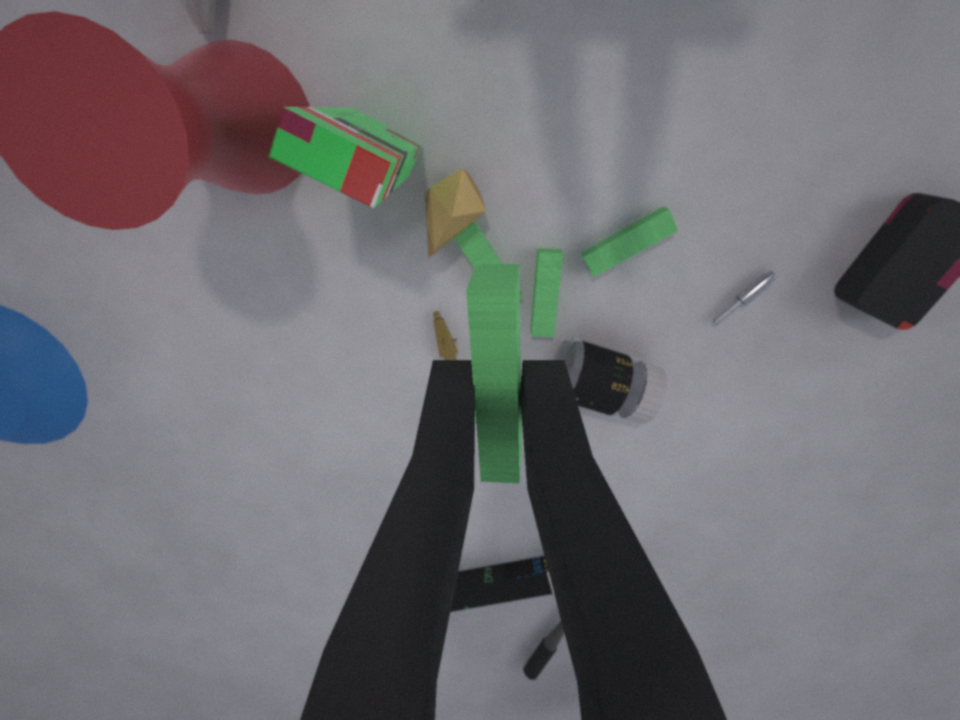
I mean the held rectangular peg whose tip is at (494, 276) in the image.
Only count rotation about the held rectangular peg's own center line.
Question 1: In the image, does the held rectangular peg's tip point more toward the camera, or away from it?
Toward
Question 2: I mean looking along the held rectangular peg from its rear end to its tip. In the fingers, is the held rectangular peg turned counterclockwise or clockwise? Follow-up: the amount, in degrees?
Counterclockwise, 7 degrees
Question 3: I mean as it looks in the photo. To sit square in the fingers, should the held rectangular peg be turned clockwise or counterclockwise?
Counterclockwise
